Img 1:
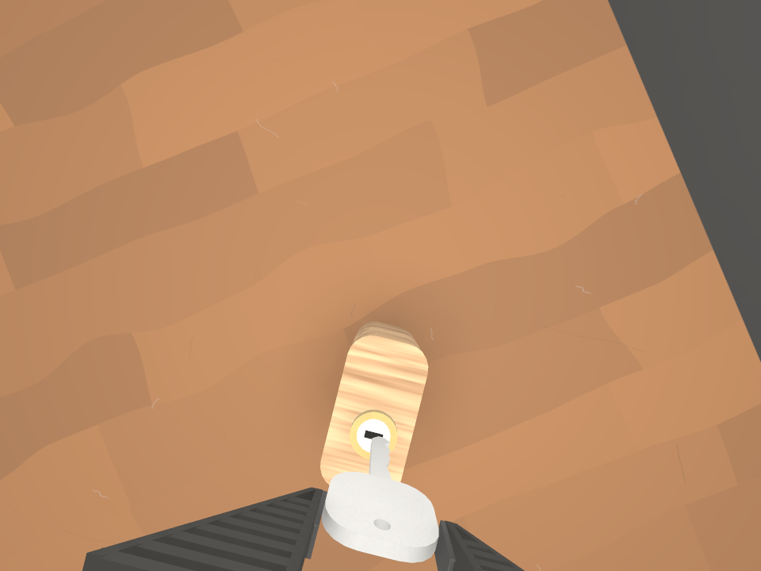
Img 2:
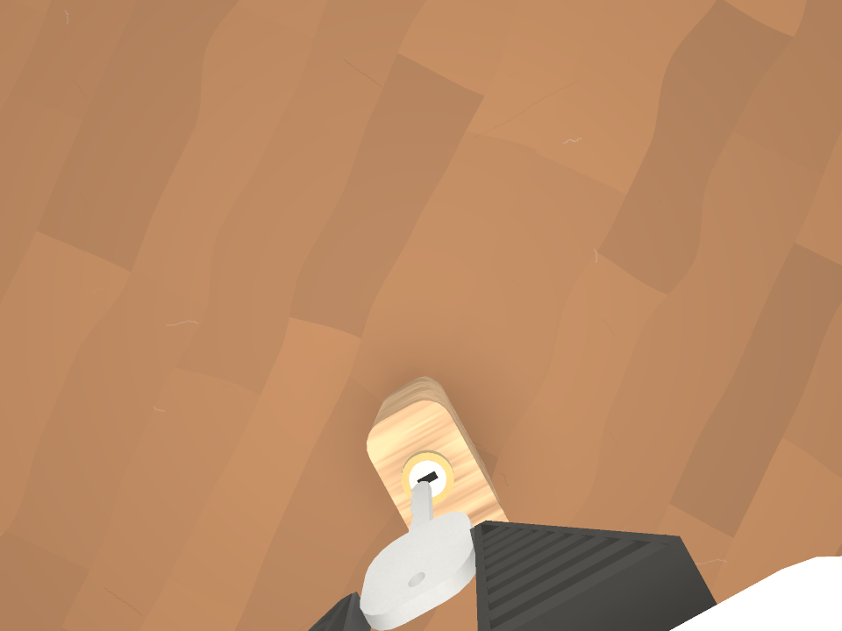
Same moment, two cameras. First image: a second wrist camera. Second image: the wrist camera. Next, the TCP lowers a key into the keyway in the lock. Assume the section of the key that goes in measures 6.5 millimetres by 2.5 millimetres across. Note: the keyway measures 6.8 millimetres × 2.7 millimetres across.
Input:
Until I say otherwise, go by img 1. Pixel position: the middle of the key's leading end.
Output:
(380, 440)
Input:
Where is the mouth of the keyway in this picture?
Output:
(373, 435)
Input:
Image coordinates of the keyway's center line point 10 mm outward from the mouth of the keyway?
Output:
(373, 446)
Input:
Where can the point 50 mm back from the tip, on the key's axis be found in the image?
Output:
(380, 521)
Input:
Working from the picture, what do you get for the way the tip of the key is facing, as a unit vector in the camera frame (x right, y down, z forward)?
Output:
[0.00, 0.00, 1.00]
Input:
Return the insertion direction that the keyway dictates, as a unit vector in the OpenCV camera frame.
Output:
[0.00, 0.00, 1.00]
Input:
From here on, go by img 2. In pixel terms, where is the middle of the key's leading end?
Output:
(420, 486)
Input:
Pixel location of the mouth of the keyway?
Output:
(427, 479)
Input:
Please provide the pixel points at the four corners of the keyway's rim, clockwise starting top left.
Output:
(416, 480), (434, 470), (438, 477), (420, 487)
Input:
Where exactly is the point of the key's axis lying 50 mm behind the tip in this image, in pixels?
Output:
(420, 575)
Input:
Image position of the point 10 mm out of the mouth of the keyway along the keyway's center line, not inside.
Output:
(428, 491)
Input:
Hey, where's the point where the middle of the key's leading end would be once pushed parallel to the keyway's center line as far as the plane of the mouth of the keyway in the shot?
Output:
(420, 482)
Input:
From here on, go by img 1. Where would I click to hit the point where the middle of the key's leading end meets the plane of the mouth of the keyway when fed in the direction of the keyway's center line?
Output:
(380, 437)
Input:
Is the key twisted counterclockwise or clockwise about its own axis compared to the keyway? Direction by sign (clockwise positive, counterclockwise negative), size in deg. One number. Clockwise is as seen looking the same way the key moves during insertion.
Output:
0
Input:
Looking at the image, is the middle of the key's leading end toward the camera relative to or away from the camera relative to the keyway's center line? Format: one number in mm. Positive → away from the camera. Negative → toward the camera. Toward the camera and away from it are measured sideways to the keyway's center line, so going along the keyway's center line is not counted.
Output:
0.6
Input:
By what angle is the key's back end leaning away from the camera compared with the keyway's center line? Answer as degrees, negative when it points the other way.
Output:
0
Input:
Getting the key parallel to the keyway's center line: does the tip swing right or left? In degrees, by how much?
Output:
0 degrees
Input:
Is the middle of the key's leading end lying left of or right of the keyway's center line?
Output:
right
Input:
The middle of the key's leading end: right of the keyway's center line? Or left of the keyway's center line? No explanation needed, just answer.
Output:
right
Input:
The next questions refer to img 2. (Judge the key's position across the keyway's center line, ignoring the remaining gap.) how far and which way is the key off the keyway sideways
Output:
2.3 mm left
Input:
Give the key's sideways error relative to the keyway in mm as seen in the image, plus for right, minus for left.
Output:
-2.3 mm
